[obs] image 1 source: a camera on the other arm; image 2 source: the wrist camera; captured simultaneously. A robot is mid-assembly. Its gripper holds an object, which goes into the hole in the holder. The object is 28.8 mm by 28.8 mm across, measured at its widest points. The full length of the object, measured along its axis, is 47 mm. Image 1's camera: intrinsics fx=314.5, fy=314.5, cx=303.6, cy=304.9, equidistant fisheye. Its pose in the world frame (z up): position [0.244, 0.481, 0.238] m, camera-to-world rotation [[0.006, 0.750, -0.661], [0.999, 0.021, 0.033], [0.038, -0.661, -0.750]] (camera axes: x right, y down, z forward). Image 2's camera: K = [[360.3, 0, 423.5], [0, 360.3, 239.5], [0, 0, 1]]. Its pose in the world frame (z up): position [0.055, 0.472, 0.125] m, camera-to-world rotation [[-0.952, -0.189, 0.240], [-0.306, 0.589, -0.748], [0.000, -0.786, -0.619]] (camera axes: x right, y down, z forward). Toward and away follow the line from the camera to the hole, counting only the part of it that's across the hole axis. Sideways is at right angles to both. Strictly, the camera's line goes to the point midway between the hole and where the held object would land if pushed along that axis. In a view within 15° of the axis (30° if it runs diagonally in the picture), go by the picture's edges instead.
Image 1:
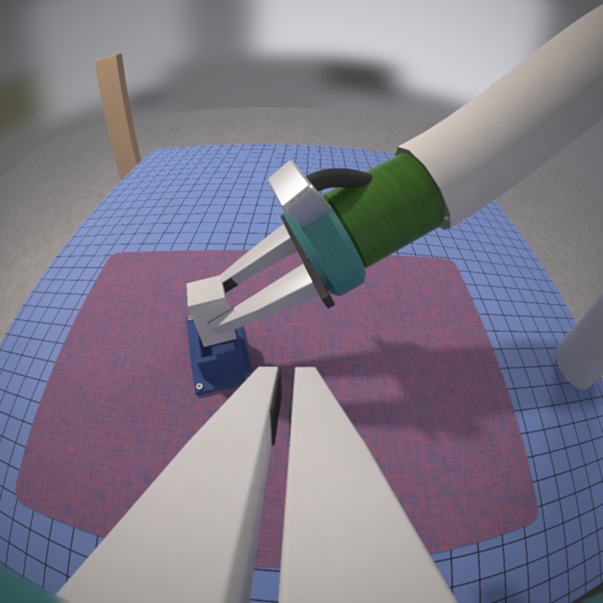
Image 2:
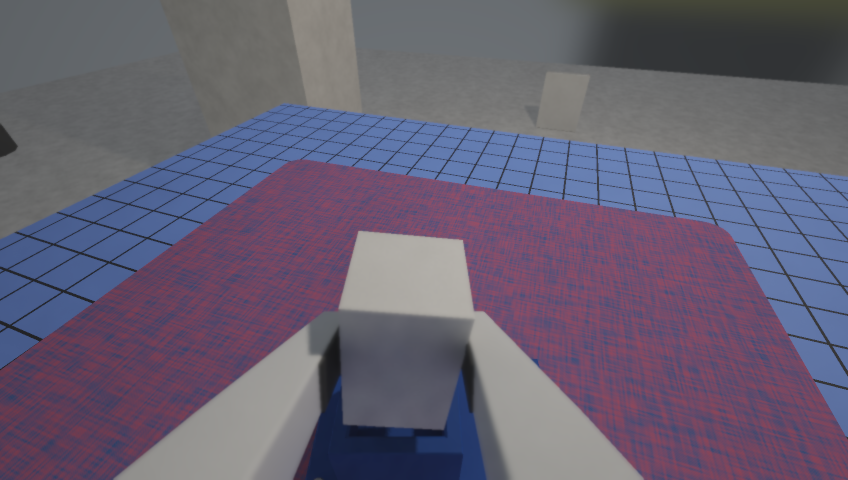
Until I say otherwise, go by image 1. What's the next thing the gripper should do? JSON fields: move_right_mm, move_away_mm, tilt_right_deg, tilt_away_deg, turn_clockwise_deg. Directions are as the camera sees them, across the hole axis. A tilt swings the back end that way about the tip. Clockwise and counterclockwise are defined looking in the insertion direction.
{"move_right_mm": -4.2, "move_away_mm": 0.3, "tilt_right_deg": 2, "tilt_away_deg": -6, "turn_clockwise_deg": 0}
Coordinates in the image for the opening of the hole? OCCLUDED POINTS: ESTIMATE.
(216, 339)
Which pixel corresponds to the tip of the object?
(218, 330)
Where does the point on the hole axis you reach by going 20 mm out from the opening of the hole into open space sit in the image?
(211, 326)
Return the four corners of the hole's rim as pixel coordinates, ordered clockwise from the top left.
(198, 330), (229, 323), (235, 349), (202, 357)
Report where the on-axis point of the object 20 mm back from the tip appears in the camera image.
(212, 314)
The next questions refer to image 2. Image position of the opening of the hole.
(399, 389)
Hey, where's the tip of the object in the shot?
(396, 381)
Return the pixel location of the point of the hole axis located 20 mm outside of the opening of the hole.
(396, 356)
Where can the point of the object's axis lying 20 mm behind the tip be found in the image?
(401, 341)
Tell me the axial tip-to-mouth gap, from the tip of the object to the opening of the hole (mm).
12.4
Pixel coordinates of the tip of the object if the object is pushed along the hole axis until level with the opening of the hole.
(398, 401)
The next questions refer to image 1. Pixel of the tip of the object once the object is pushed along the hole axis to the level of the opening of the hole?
(220, 338)
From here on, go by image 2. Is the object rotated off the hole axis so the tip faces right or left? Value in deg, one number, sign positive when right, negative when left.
-6.6
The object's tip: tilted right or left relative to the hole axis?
Left
